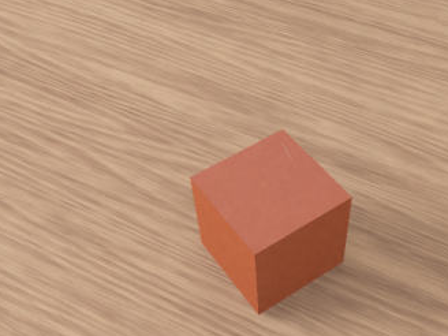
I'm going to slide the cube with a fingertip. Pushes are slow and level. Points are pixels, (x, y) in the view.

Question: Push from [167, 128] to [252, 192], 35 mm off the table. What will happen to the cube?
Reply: It slides along with almost no turn.
